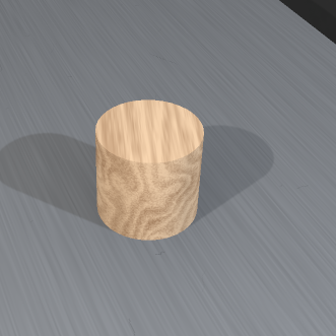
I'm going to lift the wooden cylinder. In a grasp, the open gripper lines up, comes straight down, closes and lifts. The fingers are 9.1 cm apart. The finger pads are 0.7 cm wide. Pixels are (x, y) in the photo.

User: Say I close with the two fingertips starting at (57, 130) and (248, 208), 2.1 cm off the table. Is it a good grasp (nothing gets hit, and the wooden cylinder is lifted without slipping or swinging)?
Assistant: Yes.
